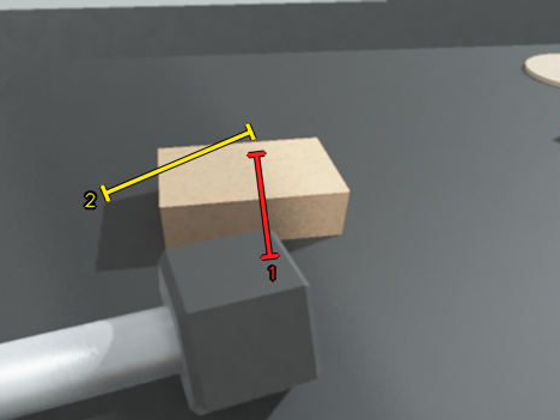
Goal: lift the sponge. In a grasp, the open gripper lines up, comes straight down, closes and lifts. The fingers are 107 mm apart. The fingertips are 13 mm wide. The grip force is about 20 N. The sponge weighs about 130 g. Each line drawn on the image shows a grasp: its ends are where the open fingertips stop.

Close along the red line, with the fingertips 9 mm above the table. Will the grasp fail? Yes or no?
No
